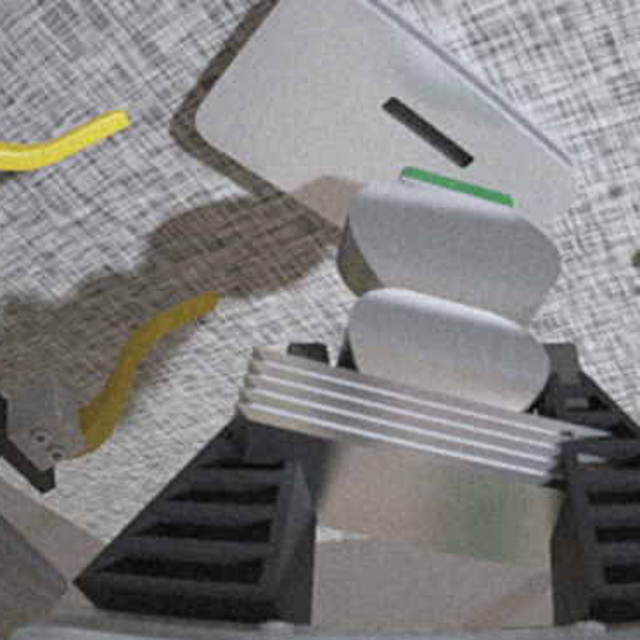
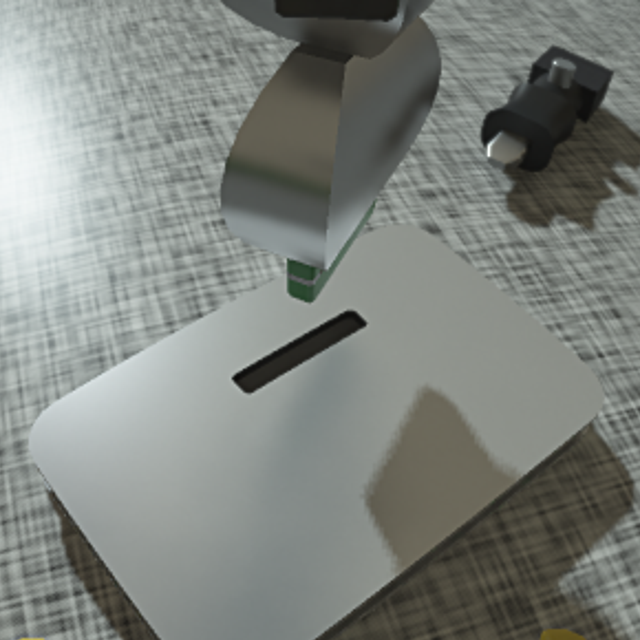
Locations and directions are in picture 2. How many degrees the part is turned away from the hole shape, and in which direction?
26° counterclockwise

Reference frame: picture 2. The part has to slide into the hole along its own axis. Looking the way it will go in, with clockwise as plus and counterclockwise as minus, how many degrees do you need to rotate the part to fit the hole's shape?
+26°

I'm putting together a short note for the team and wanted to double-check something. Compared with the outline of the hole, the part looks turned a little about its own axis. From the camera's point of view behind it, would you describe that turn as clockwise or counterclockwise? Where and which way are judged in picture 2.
Counterclockwise

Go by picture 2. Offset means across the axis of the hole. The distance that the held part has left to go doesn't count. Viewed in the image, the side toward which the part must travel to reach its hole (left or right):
Left

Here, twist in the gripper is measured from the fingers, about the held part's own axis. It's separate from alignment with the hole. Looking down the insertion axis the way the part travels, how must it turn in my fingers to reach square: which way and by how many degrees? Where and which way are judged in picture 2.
Counterclockwise, 16 degrees

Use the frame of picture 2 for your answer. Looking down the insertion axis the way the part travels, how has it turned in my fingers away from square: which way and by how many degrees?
Clockwise, 16 degrees

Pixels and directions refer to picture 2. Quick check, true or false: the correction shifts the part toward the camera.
True

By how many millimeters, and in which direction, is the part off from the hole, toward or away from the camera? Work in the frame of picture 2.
7.3 mm away from the camera

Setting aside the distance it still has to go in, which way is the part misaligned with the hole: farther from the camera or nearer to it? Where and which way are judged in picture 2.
Farther
